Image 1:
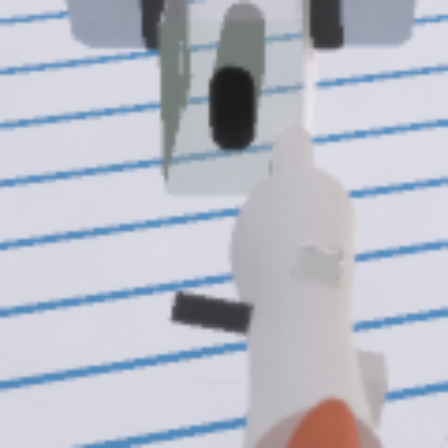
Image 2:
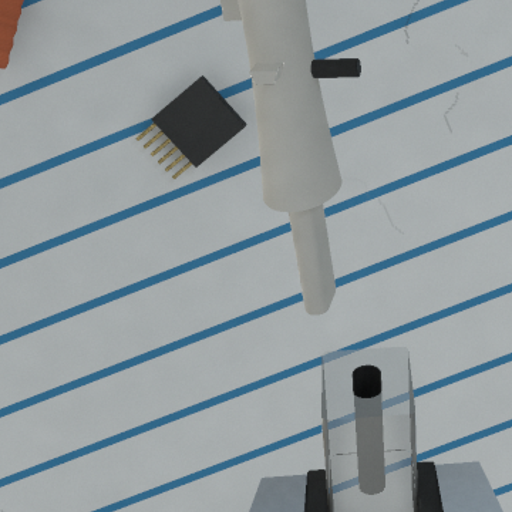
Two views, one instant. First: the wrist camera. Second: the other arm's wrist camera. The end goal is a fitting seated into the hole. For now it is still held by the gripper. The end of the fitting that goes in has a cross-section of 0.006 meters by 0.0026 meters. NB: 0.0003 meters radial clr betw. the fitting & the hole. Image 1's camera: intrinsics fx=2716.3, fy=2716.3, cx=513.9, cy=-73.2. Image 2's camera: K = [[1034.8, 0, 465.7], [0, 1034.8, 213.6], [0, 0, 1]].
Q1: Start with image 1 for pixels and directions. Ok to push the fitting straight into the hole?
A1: No. Swing the fitting's tail end 4° left and 3° away from the camera, pivoting on its tip. Turn it 13° counterclockwise, as seen from its tail end. Move the fitting 4.4 mm left and 1.1 mm away from the camera. Then guide it straight in.
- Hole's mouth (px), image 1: (232, 108)
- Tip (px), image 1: (288, 164)
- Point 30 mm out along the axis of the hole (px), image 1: (199, 290)
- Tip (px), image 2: (321, 300)
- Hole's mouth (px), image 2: (367, 381)
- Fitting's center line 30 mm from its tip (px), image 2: (278, 37)
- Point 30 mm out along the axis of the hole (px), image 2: (354, 137)
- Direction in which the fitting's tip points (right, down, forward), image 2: [0.07, 0.88, 0.47]
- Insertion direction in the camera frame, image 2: [0.00, 0.90, 0.43]
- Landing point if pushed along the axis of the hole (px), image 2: (327, 385)
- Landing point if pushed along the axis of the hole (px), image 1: (295, 103)
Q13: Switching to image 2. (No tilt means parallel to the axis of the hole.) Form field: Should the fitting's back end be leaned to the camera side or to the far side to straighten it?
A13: The back end should be leaned 2° to the far side.
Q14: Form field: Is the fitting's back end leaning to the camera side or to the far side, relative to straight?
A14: The back end leans 2° to the camera side.
